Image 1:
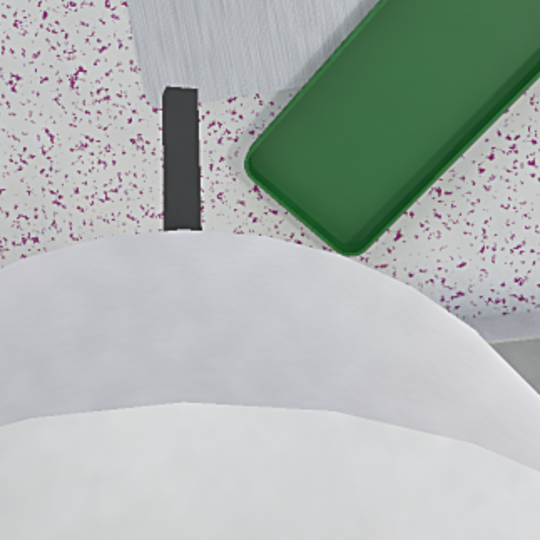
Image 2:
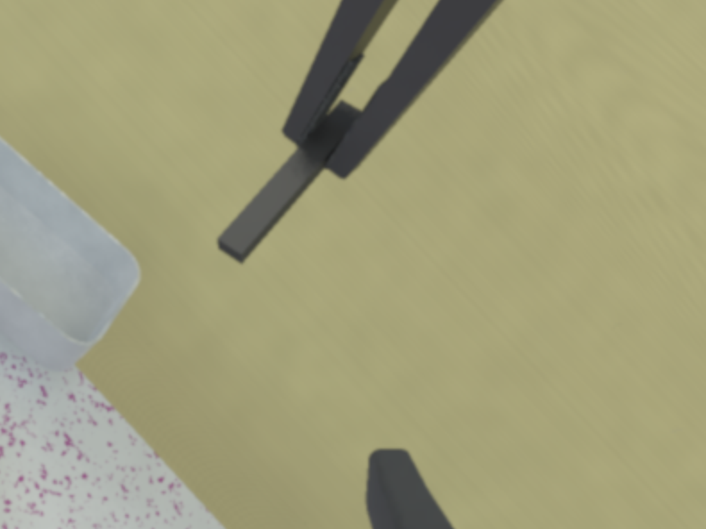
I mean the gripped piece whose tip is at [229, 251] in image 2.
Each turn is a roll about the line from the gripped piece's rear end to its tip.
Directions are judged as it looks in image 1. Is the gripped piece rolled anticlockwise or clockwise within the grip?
Clockwise
